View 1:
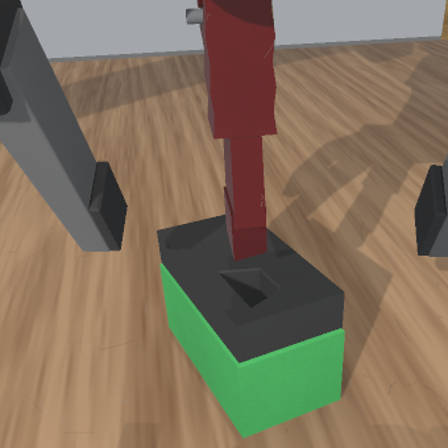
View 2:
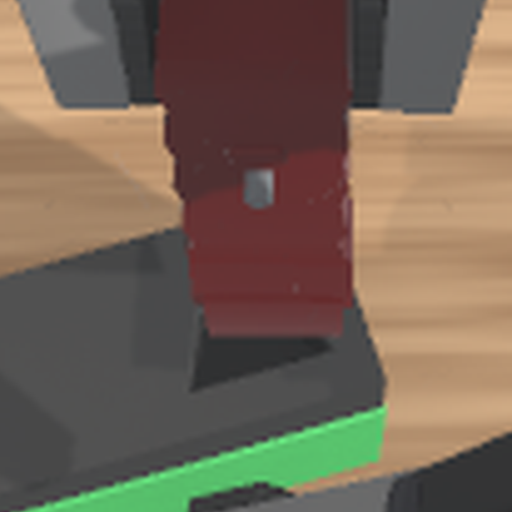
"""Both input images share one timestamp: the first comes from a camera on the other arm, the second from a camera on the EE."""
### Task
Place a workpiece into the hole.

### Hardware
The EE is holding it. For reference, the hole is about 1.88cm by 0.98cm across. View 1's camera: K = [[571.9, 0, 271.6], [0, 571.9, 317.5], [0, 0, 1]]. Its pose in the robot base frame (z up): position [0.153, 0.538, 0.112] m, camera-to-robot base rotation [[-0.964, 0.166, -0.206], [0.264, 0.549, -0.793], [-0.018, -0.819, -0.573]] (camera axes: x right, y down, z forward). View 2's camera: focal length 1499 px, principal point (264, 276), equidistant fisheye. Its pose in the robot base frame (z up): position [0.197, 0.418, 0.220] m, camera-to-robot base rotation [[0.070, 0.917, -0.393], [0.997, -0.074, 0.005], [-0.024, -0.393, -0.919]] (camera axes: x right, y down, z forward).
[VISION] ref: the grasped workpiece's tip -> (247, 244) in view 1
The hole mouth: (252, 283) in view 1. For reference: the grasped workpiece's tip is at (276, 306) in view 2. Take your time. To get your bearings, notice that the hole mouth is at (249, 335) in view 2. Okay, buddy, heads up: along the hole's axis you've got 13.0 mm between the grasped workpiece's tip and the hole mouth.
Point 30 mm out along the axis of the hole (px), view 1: (246, 168)
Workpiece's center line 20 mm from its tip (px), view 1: (242, 161)
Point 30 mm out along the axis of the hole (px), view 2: (240, 239)
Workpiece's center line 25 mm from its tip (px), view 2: (269, 220)
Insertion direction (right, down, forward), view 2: [0.02, 0.39, 0.92]
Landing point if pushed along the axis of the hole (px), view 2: (277, 344)
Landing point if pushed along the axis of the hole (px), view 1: (249, 291)

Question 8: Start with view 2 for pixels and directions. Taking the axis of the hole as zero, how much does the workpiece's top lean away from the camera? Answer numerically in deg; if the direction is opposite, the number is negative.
0

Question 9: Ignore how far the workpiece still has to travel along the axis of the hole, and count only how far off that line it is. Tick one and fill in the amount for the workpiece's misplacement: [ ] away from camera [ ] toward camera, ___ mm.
Toward camera, 1.5 mm

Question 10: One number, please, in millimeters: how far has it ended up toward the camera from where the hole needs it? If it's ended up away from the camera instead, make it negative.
+1.5 mm

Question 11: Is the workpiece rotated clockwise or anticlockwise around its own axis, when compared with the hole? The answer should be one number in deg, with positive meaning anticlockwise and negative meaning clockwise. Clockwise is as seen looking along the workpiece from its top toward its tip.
-18
